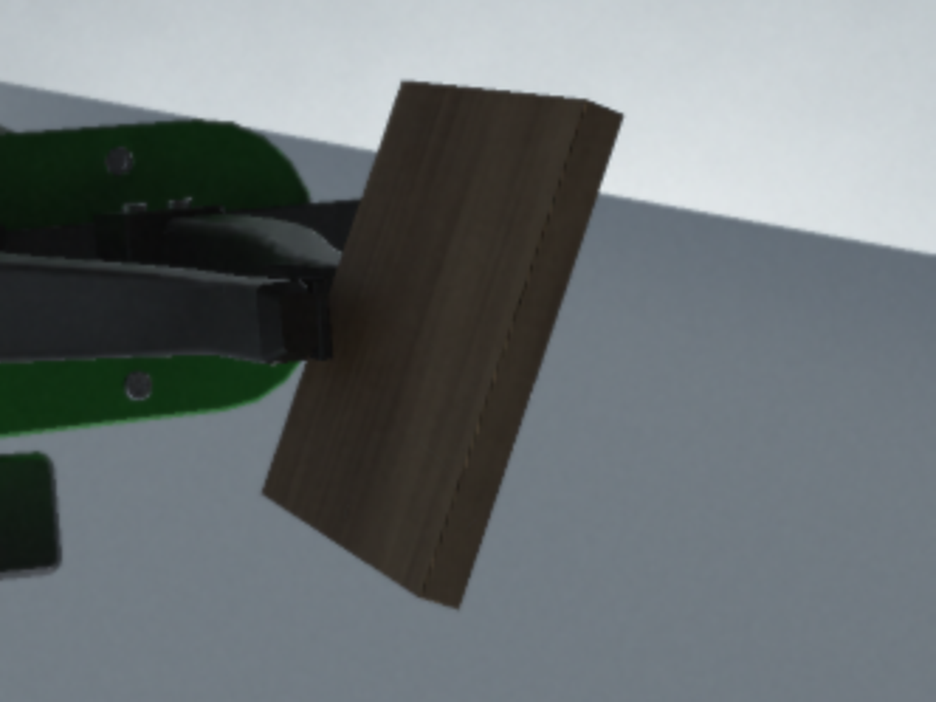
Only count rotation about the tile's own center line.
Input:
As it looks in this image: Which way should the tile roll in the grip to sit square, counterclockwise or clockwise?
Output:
counterclockwise

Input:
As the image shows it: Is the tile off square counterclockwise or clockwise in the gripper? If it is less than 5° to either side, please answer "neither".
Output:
clockwise

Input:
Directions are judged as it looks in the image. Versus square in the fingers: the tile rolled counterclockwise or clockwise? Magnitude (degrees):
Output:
23.0° clockwise
